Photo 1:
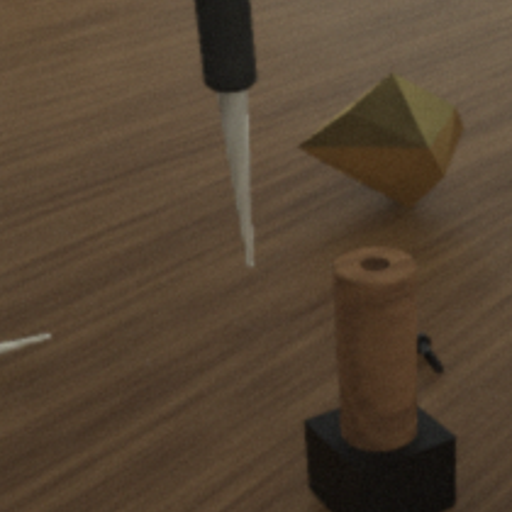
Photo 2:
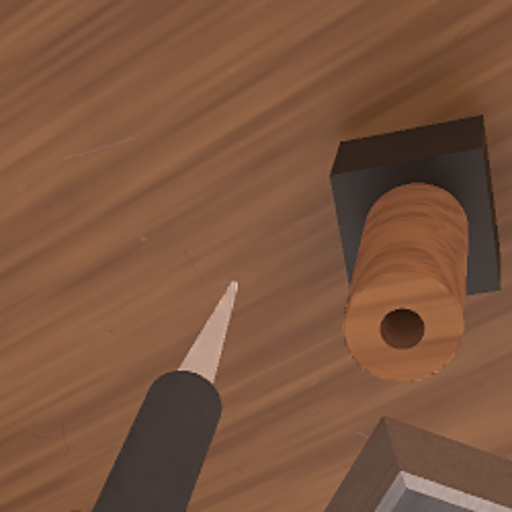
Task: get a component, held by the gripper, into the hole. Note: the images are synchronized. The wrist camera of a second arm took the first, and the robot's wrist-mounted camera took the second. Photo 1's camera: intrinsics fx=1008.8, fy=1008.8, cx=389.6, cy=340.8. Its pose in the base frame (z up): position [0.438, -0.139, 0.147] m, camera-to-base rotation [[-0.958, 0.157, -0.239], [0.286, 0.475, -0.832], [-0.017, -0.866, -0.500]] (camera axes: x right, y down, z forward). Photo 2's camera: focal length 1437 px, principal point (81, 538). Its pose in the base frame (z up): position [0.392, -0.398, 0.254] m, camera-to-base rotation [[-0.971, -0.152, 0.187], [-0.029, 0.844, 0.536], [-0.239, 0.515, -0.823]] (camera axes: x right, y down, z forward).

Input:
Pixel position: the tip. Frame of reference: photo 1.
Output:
(250, 265)

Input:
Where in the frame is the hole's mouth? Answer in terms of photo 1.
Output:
(374, 263)

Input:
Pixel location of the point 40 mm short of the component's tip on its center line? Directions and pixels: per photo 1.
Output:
(229, 64)

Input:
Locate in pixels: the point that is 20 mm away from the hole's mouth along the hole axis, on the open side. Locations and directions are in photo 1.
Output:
(371, 168)

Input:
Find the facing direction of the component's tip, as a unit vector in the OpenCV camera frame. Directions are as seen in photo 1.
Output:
[0.02, 0.85, 0.53]

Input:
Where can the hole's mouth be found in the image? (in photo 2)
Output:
(402, 329)

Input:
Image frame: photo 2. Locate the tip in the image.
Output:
(234, 285)

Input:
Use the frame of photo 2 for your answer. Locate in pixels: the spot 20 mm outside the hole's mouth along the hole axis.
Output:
(393, 389)

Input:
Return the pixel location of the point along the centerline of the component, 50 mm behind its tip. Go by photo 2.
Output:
(161, 457)

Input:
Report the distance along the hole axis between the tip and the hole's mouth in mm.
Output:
1 mm

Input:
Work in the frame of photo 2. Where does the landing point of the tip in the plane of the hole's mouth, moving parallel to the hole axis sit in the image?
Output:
(235, 281)

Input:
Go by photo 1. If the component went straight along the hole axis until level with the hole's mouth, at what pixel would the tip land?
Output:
(250, 272)

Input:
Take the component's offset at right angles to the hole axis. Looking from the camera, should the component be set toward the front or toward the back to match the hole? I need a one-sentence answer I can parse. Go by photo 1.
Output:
It should be set toward the back.

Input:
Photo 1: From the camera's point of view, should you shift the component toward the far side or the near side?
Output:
The far side

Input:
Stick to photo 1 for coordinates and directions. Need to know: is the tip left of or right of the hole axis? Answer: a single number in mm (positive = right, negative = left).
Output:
-25

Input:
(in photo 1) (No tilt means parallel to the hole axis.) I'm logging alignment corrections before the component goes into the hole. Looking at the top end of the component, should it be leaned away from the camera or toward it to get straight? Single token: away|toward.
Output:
away

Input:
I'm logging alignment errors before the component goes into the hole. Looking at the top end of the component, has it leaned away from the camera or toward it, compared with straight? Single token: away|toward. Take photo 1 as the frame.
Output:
toward

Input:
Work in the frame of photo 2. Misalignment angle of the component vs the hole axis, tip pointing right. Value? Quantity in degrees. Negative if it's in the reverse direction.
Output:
0
